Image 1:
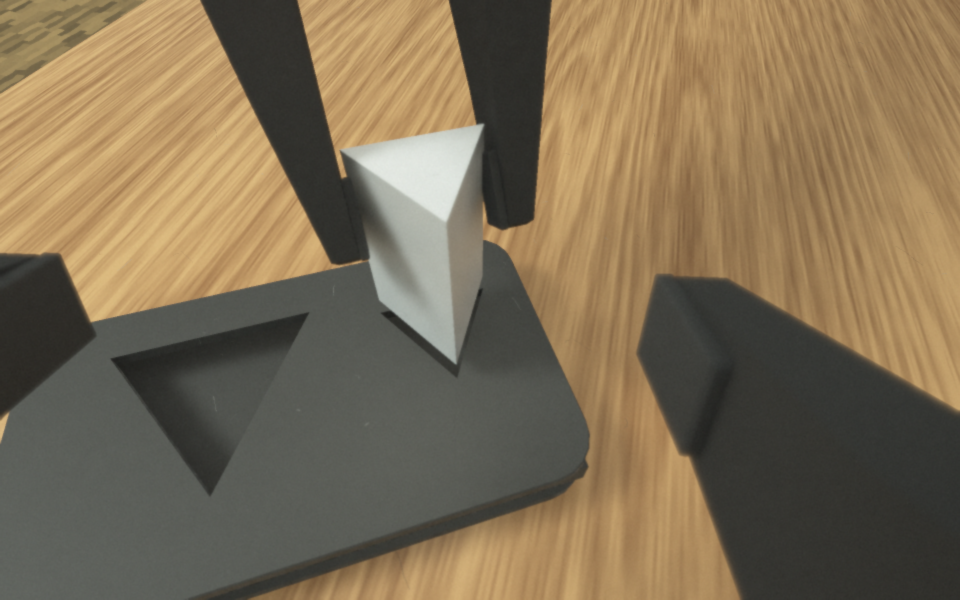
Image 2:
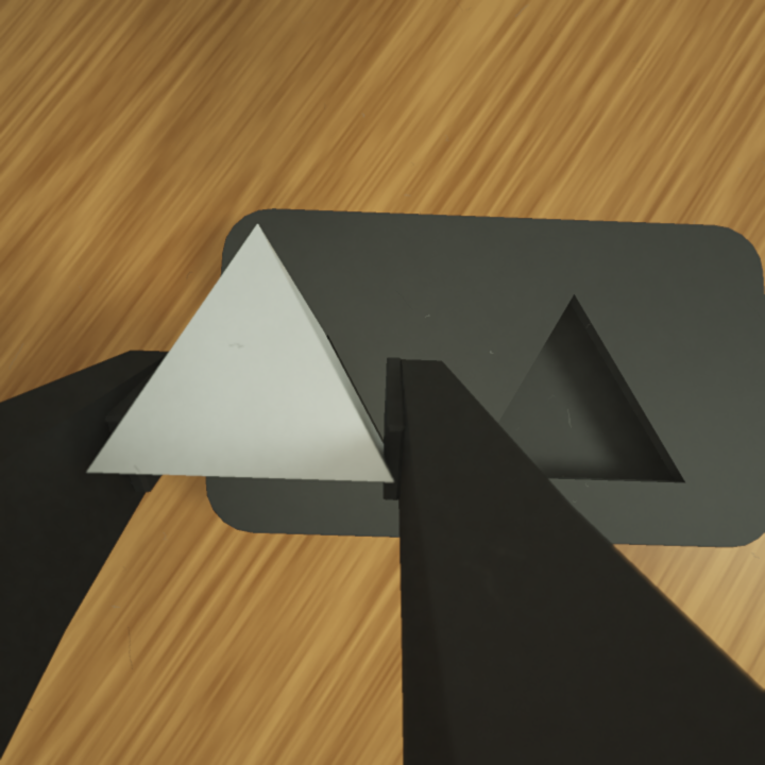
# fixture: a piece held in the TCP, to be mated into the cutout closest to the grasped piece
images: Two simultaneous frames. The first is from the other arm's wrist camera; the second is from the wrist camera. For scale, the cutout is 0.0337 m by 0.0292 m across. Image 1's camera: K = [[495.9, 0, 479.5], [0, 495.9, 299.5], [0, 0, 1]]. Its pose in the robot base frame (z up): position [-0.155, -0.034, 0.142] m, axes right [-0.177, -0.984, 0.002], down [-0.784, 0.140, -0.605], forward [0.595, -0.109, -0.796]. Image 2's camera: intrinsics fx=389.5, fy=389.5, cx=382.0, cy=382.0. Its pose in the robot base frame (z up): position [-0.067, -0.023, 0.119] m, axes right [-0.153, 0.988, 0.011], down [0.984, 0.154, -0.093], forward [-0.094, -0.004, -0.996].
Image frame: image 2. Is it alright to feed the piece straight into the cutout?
Yes. It's lined up and straight, so push it straight in.
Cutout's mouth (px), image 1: [440, 324]
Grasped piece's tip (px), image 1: [439, 311]
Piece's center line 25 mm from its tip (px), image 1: [433, 254]
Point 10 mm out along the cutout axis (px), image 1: [438, 304]
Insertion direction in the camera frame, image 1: [0.00, 0.60, 0.80]
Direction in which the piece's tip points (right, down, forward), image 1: [0.00, 0.60, 0.80]
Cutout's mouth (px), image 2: [324, 407]
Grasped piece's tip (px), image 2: [319, 406]
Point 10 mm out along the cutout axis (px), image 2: [318, 406]
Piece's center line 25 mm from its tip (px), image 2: [299, 401]
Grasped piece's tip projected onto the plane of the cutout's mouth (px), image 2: [323, 407]
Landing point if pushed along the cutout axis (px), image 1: [440, 324]
